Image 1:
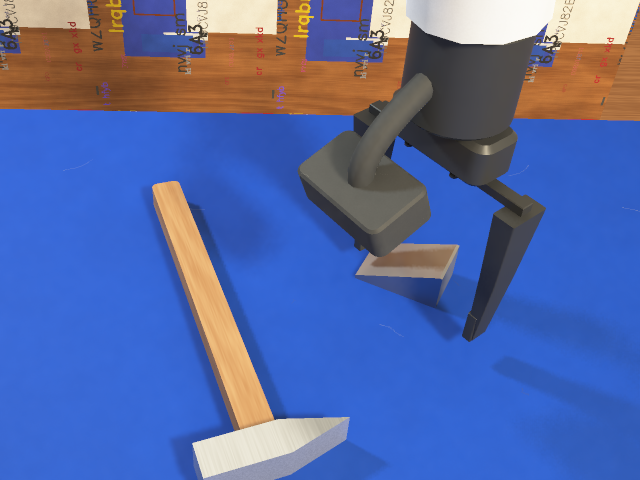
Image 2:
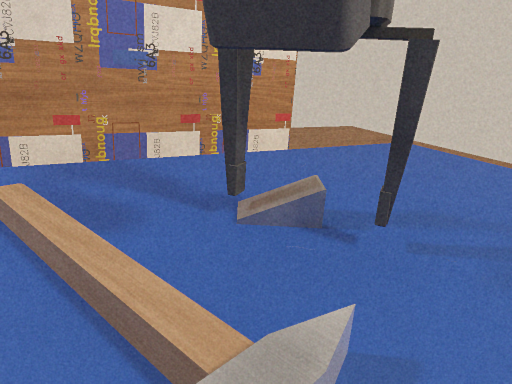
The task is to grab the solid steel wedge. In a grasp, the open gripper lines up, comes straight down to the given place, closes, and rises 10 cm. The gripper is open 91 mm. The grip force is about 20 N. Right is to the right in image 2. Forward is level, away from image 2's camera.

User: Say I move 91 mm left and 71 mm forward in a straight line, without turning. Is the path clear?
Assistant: No.
